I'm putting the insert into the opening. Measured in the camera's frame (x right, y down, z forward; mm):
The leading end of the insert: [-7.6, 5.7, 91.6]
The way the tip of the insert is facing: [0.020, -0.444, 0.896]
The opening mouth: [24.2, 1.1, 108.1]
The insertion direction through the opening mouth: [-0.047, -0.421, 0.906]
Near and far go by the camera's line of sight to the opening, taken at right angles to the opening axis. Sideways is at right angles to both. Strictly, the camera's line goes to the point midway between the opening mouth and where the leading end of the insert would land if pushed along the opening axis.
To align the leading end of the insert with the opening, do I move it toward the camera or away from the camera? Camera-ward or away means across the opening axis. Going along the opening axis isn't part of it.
away
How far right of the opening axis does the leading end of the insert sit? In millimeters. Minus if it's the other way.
-30.6
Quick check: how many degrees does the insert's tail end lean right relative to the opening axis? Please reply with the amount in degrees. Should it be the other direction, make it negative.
-4
